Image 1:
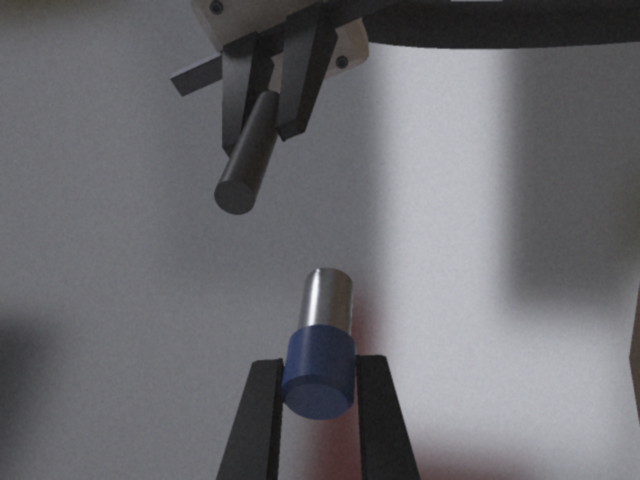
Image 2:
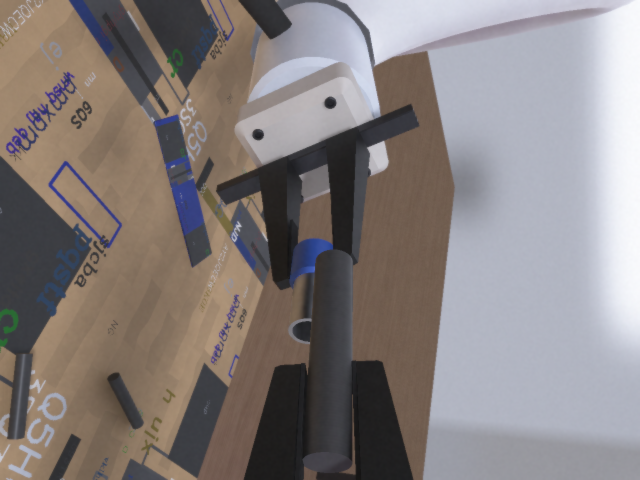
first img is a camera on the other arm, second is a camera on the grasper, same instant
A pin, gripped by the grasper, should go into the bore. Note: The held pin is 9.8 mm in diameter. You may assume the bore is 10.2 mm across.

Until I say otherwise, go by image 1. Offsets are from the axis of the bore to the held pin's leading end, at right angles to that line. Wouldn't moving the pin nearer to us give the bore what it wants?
No

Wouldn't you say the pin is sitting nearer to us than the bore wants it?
Yes

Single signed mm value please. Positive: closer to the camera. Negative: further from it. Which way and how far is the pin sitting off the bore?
19.7

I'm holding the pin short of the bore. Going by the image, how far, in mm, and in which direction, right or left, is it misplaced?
27.1 mm, left

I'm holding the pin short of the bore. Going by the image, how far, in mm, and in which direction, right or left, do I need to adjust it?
27.1 mm, right

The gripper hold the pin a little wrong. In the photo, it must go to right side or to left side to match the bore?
Right side

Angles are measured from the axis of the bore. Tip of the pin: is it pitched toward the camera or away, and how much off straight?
Toward, 2°

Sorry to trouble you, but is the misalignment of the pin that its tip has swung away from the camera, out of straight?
No

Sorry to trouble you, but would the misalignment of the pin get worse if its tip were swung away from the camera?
No
